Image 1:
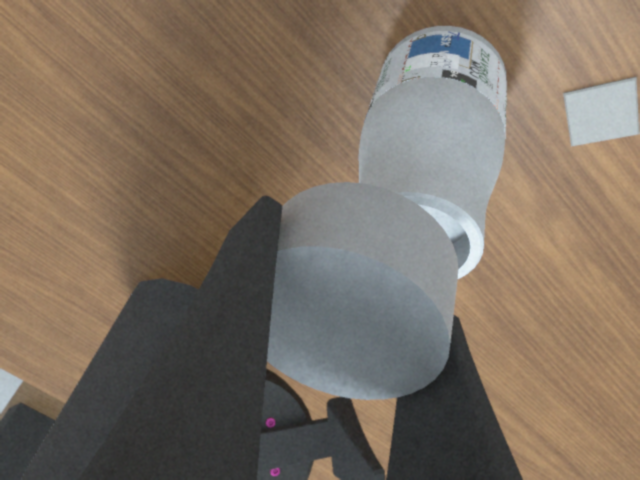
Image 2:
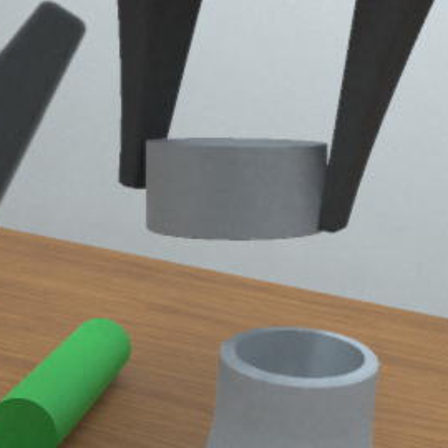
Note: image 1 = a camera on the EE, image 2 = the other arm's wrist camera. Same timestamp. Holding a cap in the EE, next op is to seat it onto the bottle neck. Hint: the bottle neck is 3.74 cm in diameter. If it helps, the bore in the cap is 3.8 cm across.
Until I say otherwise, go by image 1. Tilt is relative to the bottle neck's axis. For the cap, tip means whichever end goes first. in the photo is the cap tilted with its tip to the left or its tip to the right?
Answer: right
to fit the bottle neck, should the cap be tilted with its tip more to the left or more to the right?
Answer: left
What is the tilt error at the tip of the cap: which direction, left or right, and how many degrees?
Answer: Right, 2°
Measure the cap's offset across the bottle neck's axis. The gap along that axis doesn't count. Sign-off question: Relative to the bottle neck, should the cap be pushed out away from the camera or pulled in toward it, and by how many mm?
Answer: Out away from the camera, 18.2 mm
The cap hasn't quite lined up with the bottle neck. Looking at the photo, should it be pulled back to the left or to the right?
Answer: It should be pulled back to the right.
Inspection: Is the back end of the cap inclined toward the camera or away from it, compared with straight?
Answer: The back end is inclined 7° toward the camera.
